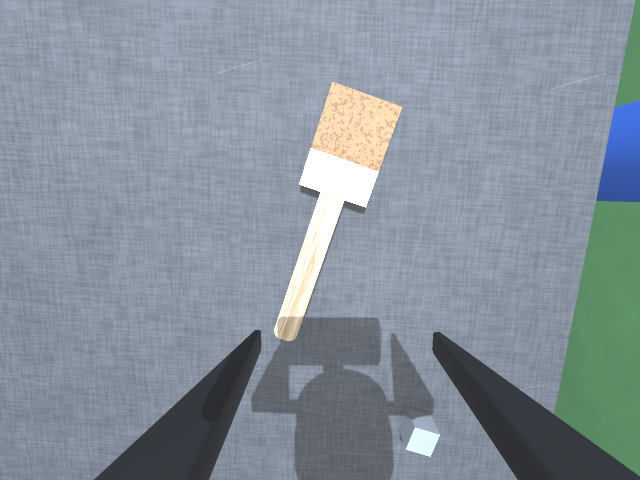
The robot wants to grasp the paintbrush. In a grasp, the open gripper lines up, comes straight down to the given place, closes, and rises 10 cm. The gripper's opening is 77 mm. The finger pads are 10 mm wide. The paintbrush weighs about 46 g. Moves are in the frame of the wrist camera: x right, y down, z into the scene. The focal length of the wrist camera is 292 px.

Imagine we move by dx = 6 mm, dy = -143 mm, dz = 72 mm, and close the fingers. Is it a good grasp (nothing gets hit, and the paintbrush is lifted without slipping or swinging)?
No

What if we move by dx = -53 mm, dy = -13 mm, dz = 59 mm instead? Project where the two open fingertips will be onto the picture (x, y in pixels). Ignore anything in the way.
[198, 288] and [316, 289]

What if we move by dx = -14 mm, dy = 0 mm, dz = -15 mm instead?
[219, 351] and [412, 353]

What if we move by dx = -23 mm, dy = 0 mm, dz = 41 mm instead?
[237, 315] and [367, 316]

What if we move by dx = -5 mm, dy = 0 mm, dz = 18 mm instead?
[258, 327] and [408, 329]
